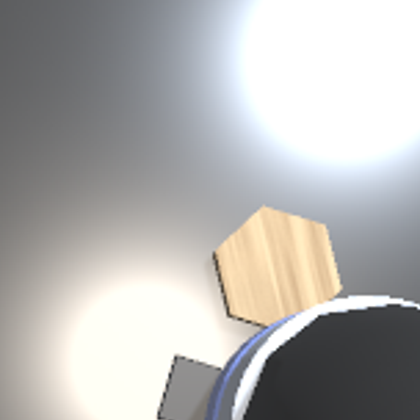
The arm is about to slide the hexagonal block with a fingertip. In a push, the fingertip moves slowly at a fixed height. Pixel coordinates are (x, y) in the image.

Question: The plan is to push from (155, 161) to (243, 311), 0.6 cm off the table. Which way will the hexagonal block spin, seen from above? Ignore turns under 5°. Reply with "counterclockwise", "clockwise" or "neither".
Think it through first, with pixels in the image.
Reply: In the image, it goes mostly down.
The center of mass is at (276, 271).
The push's line passes left of the center of mass.
Pushing down, left of the center of mass, turns it counterclockwise.
Answer: counterclockwise
